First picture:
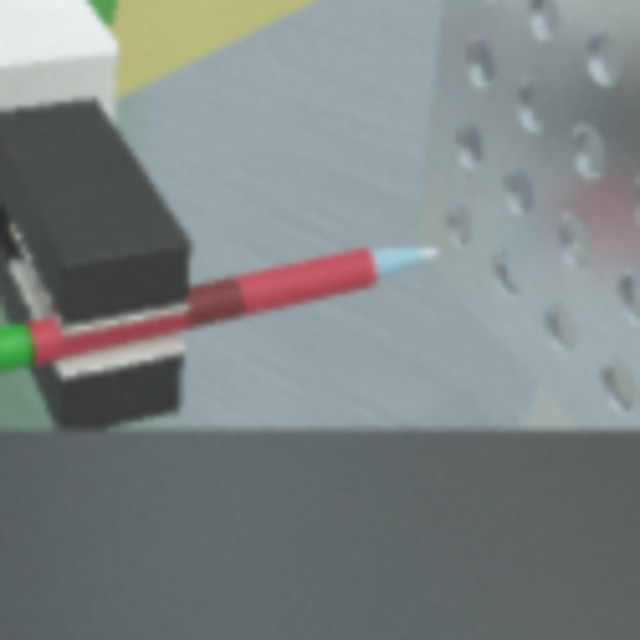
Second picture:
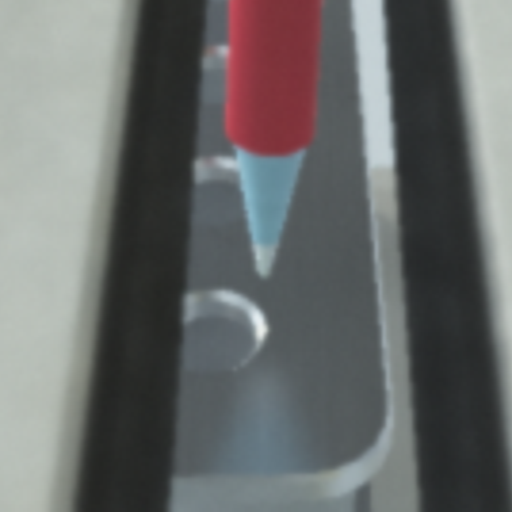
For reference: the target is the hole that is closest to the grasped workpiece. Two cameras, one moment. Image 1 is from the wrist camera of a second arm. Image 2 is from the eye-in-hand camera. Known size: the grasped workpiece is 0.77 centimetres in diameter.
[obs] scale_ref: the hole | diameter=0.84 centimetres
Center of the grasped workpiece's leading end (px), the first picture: (437, 251)
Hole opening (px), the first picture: (459, 224)
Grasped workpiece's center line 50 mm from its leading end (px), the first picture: (199, 305)
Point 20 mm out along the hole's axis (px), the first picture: (368, 240)
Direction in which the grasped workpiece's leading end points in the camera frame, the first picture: [0.92, -0.13, 0.37]
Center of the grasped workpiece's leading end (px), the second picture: (264, 273)
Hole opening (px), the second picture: (210, 330)
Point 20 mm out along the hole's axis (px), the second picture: (207, 136)
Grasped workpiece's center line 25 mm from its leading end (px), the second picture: (274, 26)
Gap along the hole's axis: 5 mm
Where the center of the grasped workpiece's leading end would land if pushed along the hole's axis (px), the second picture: (264, 320)
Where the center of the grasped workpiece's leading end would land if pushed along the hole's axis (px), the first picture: (459, 247)
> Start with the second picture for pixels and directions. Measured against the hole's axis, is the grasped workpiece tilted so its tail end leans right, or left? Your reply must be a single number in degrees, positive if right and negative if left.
2
